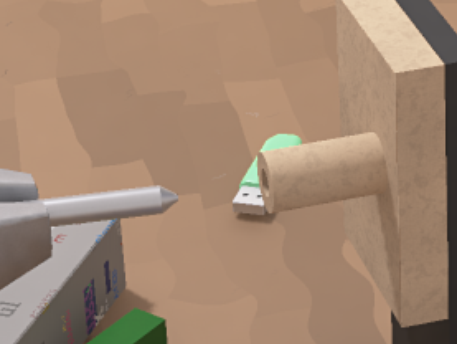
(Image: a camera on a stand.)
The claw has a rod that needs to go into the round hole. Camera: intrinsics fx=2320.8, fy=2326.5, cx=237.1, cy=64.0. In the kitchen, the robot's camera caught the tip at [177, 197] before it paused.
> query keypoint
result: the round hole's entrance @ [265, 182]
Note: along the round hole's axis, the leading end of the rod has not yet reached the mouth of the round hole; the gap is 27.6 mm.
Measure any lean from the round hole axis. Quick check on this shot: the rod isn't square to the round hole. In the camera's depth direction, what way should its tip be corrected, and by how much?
Away from the camera, 8°
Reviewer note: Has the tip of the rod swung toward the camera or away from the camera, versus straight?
The tip has swung 8° toward the camera.
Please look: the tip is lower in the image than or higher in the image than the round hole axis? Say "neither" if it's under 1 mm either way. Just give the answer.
neither
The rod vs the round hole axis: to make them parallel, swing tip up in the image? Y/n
yes
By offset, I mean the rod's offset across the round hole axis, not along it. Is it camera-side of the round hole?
Yes.
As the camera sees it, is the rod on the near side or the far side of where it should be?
the near side
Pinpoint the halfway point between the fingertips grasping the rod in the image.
[43, 214]
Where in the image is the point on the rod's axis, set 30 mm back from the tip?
[73, 209]
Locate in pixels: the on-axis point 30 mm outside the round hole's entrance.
[165, 200]
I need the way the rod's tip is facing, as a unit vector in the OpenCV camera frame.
[0.99, -0.11, 0.06]
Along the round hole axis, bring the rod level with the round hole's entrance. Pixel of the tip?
[270, 180]
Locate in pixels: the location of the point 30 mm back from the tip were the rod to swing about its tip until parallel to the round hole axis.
[75, 215]
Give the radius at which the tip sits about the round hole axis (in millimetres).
8.1 mm
